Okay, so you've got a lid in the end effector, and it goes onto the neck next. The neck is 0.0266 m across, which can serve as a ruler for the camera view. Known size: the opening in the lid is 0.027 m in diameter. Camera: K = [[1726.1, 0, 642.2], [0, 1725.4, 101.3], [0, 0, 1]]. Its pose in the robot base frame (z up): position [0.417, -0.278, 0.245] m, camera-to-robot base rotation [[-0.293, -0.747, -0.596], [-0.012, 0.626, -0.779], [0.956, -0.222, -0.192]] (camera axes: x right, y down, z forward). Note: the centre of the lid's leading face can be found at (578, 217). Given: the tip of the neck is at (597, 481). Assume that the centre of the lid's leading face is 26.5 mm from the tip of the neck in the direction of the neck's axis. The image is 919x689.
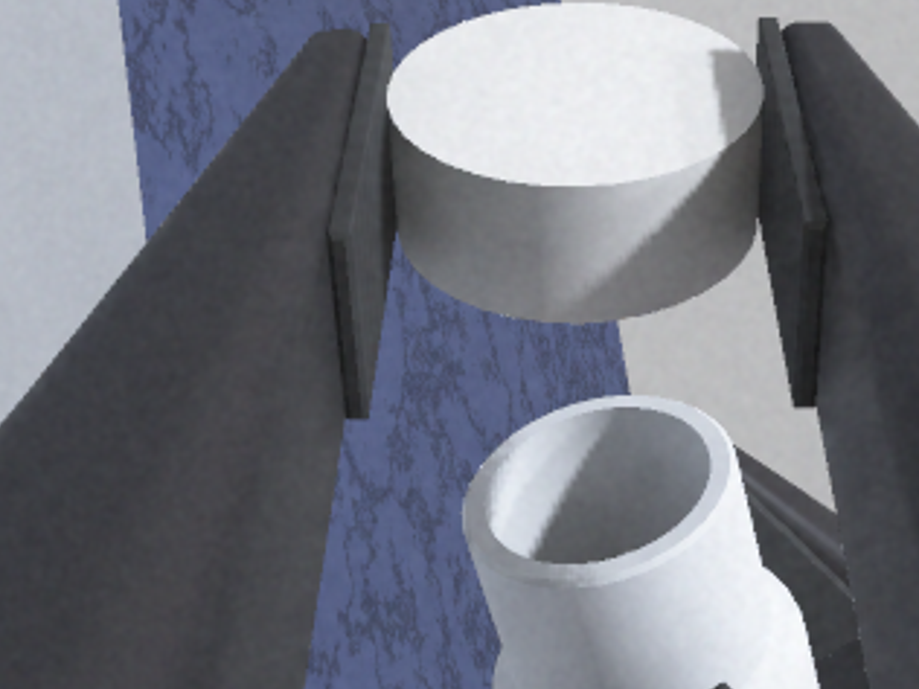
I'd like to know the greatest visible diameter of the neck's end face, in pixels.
271 px
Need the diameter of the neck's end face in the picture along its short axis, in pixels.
172 px
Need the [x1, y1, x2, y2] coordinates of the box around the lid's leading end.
[398, 127, 757, 325]
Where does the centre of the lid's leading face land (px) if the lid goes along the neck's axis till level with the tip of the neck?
(640, 448)
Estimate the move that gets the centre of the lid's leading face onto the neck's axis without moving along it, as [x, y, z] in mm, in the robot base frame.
[1.1, 4.0, -3.8]
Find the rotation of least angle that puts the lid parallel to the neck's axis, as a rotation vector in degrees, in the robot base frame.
[2, 12, -1]
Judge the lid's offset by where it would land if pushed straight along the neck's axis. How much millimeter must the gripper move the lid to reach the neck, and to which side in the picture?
5 mm to the left
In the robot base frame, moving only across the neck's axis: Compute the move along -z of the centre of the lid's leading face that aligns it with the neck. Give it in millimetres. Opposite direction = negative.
4
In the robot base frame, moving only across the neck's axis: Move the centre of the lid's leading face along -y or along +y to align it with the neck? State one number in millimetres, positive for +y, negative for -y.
4
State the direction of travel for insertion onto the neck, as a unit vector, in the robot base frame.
[-0.98, 0.19, -0.08]
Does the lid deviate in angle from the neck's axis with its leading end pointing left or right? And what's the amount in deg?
Left, 12 degrees
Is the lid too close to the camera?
No.
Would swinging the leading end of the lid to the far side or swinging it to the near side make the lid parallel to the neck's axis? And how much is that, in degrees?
Near side, 4 degrees
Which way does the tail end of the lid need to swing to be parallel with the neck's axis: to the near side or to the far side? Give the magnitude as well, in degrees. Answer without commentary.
Far side, 4 degrees
